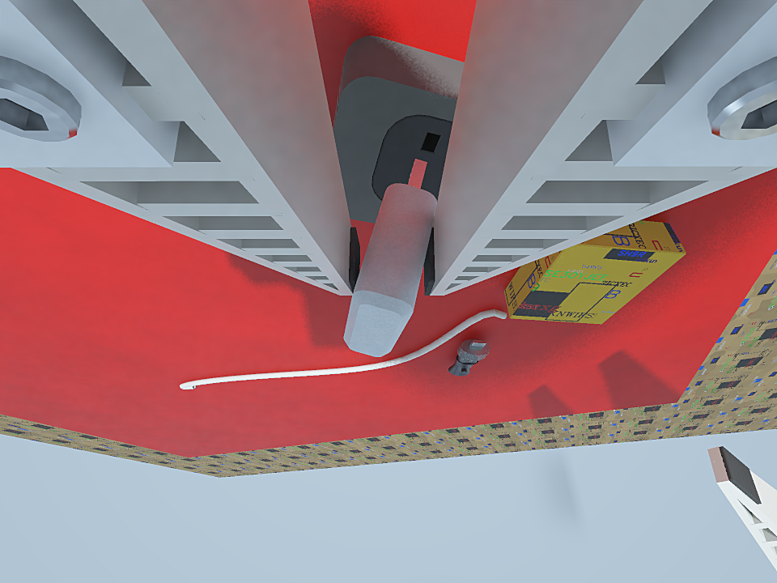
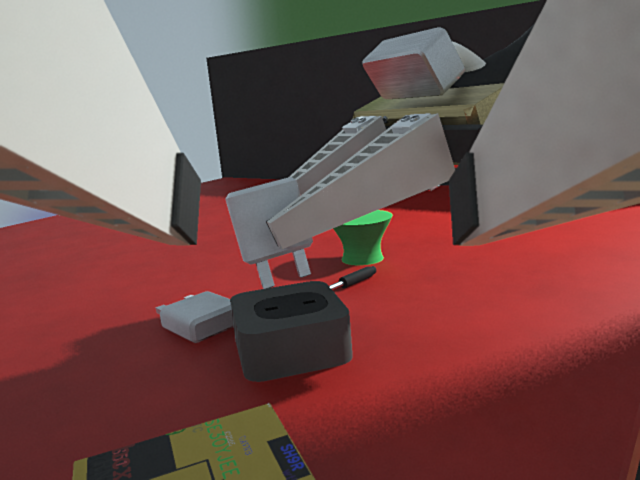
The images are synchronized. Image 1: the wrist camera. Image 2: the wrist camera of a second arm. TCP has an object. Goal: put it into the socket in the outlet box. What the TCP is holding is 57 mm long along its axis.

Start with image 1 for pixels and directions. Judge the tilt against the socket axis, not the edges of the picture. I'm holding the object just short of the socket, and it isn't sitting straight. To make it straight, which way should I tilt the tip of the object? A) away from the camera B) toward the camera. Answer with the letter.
A
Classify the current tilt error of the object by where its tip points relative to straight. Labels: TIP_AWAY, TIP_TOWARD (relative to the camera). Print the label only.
TIP_TOWARD
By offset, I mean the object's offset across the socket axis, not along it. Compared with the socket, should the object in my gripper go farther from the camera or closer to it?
It should go farther from the camera.
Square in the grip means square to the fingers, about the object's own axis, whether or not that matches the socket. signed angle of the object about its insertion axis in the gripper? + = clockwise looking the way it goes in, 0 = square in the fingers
+11°
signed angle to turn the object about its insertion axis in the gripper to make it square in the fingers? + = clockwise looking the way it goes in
-11°
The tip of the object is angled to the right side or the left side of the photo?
It is angled to the right side.
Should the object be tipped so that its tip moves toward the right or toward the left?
Its tip should move toward the left.
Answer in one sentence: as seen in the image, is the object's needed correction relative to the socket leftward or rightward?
Its needed correction is rightward.
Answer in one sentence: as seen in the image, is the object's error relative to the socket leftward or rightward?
Its error is leftward.
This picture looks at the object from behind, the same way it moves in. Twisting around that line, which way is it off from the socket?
Counterclockwise.
